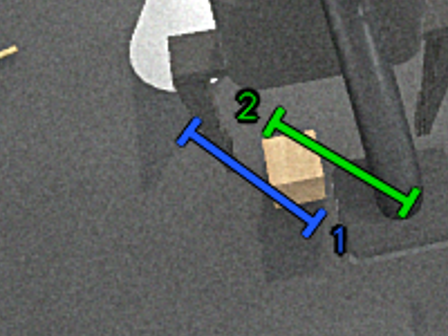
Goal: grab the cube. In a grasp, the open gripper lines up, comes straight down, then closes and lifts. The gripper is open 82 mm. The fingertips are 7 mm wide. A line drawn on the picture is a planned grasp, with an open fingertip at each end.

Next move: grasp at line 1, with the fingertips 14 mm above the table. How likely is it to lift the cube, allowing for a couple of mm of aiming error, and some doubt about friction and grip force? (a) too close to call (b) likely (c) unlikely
c
